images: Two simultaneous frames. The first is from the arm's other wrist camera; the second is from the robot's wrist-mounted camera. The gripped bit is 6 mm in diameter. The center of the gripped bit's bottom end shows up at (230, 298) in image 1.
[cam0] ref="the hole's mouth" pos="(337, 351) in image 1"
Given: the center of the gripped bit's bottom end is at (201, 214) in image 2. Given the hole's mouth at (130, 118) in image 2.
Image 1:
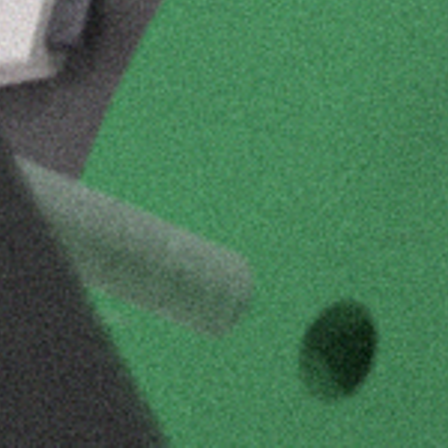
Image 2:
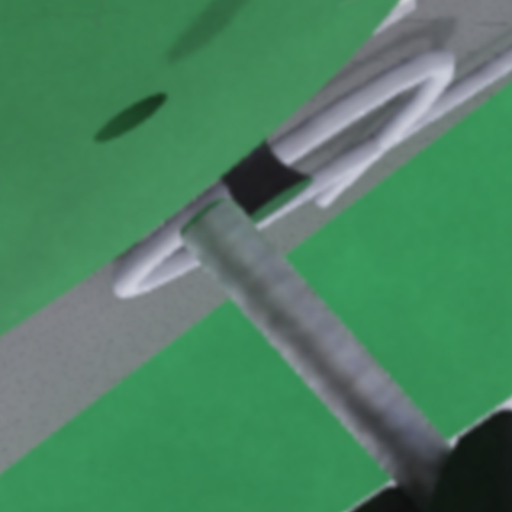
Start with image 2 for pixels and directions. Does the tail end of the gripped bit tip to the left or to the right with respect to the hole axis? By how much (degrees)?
Right, 5°

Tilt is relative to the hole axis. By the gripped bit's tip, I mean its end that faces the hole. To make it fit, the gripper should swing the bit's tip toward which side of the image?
Right

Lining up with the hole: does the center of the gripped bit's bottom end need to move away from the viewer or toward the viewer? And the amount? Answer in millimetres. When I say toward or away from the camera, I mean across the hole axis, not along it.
0 mm
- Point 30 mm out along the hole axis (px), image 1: (20, 190)
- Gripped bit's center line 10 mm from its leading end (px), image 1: (116, 249)
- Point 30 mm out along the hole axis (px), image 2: (329, 385)
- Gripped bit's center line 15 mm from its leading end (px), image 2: (312, 339)
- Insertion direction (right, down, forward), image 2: [-0.59, -0.81, -0.02]
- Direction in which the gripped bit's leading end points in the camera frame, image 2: [-0.66, -0.75, -0.04]
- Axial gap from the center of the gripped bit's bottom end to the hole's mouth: 11 mm
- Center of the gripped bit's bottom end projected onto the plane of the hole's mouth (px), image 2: (130, 118)
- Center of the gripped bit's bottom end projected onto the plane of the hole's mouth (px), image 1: (338, 352)

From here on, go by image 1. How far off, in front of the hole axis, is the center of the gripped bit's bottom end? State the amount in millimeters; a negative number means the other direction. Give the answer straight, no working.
0

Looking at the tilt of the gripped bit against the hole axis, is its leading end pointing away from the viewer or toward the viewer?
Toward

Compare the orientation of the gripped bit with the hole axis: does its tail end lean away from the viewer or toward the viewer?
Away
